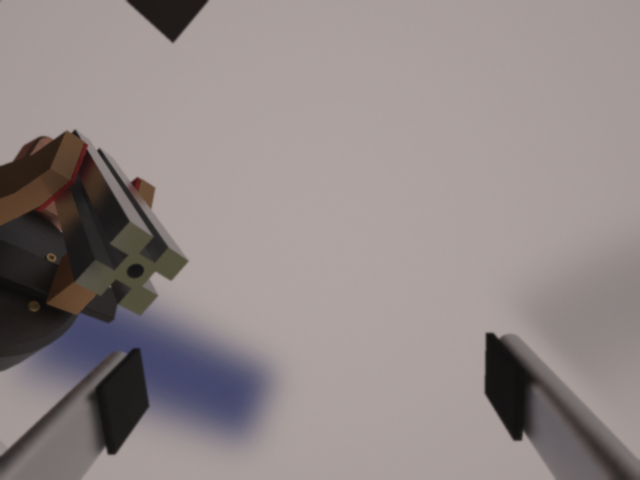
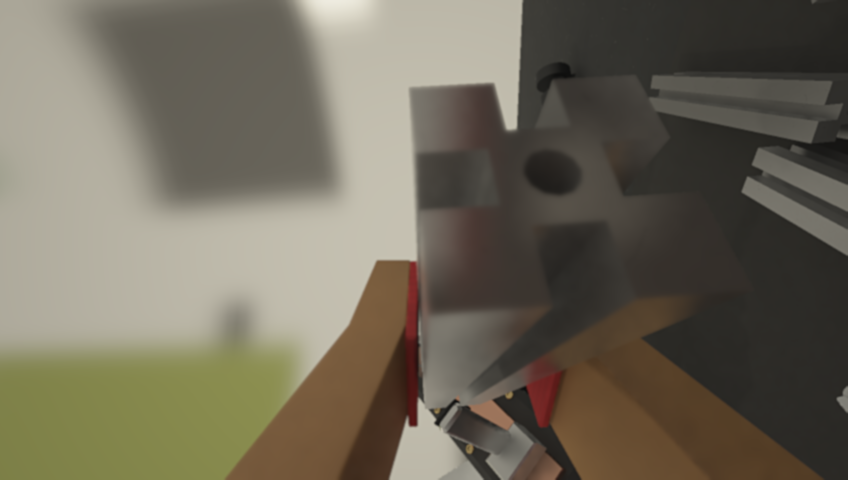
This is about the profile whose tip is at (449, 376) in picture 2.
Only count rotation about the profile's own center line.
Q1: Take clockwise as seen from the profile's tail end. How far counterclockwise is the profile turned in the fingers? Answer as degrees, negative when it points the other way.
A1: 5

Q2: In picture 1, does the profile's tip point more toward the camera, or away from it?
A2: toward

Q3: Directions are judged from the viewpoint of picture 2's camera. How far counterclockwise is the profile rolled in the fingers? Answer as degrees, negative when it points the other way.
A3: 5
